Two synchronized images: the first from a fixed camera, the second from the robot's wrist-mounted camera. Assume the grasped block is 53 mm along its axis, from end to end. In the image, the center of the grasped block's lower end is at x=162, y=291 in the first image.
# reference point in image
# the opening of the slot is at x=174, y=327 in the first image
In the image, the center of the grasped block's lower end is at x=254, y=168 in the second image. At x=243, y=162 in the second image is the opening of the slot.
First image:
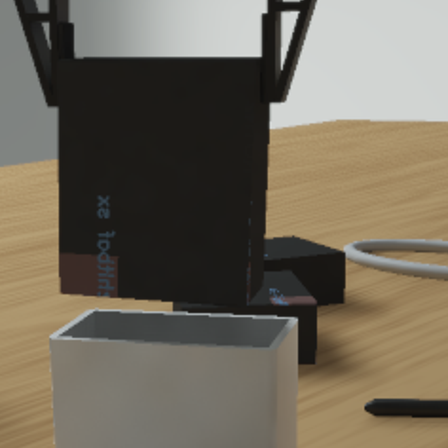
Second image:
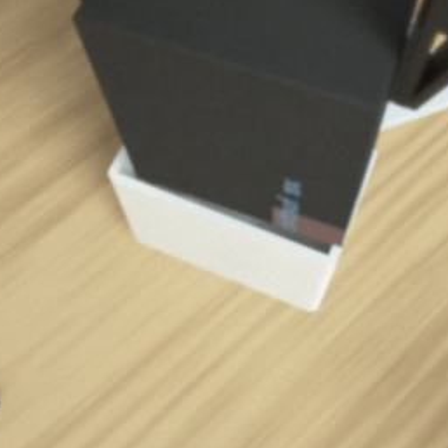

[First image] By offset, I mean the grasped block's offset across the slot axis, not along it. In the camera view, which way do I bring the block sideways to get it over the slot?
To the right
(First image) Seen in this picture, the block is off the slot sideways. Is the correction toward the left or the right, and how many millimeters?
Toward the right, 2.8 mm
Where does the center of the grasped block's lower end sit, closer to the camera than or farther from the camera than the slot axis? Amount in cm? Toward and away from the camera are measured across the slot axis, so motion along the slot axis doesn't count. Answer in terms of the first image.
0.47 cm farther
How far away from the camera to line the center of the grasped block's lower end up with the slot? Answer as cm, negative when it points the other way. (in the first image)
-0.47
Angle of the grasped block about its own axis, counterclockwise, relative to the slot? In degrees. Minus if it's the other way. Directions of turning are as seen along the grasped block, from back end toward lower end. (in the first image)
2
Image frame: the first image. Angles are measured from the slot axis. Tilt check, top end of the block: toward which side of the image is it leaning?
Right
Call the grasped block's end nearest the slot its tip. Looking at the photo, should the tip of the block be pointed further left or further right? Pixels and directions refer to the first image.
It should be pointed further right.
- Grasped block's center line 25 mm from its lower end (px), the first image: x=163, y=184
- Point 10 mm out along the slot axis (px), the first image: x=173, y=285
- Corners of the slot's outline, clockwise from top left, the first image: x=57, y=336, x=94, y=310, x=290, y=319, x=268, y=347
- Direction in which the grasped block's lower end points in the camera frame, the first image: [0.01, 0.96, 0.28]
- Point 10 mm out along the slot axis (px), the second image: x=244, y=141
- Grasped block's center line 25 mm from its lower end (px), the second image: x=252, y=106
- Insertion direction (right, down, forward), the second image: [-0.01, 0.43, 0.90]
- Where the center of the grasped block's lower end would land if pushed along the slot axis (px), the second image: x=254, y=183
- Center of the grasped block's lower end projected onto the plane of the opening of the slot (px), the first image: x=162, y=323
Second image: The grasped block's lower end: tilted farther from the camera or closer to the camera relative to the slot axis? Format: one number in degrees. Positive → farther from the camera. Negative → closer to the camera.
-1
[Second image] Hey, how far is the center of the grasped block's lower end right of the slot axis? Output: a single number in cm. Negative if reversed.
0.23
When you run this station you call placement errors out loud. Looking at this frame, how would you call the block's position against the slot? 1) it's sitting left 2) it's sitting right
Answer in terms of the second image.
2
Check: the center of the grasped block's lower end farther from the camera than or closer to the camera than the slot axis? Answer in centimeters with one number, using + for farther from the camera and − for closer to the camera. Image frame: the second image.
-0.49
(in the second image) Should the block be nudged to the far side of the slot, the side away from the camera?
Yes
